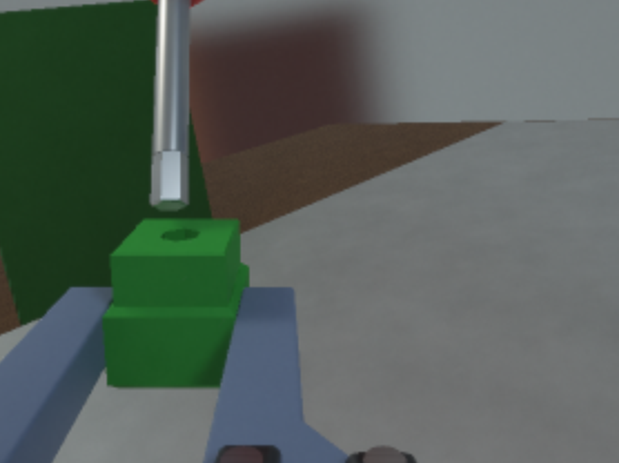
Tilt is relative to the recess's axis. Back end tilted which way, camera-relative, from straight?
Away from the camera.
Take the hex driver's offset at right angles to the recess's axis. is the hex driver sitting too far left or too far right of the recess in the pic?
too far left
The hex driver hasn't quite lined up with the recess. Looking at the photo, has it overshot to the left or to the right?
It has overshot to the left.
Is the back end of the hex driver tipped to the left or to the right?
right
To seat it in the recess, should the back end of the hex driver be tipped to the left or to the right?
left
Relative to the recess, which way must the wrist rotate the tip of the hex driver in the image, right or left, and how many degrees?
Right, 4 degrees
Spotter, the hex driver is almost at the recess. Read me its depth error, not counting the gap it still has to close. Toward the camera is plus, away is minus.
-7 mm
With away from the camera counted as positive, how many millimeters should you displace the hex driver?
-7 mm
